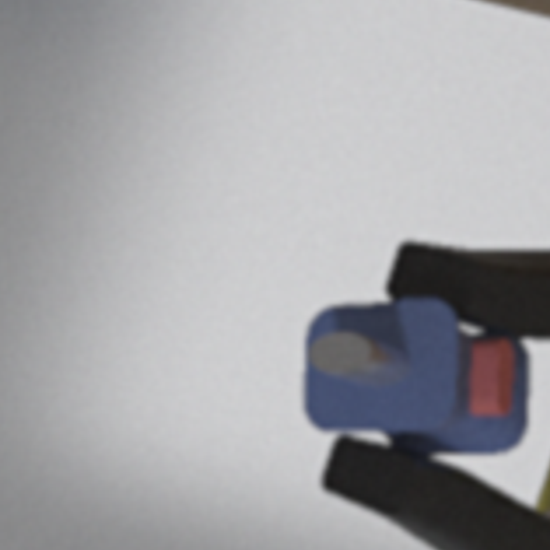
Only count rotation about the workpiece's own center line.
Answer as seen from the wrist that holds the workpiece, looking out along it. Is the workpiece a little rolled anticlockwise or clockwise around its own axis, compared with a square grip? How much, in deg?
clockwise, 19.0°

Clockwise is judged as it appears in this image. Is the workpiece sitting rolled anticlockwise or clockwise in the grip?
anticlockwise
